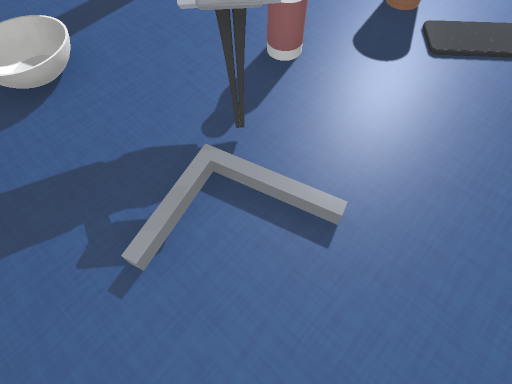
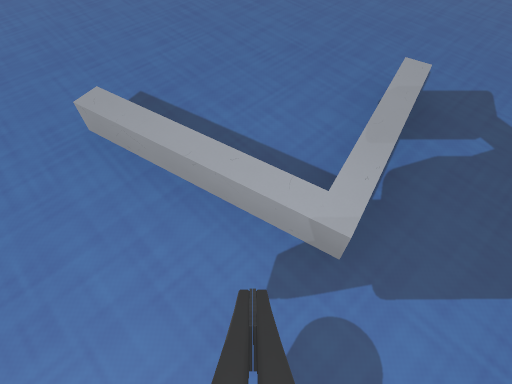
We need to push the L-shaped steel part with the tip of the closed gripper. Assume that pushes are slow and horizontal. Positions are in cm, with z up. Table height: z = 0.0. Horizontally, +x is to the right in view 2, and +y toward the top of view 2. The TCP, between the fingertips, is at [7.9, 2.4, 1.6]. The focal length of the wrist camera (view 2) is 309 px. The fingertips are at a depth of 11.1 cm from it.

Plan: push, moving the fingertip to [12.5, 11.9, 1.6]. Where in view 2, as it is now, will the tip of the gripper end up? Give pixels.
[338, 124]

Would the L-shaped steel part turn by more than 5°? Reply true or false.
true
